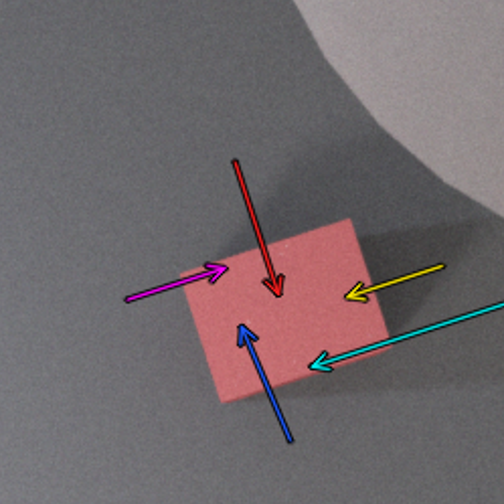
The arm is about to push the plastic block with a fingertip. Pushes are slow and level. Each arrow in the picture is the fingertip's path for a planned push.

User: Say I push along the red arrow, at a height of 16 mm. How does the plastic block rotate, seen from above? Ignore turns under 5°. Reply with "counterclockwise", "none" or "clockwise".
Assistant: none

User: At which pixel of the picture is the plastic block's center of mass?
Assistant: [285, 315]

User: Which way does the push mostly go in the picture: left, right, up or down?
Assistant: down

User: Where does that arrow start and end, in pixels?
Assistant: From [235, 161] to [278, 294]
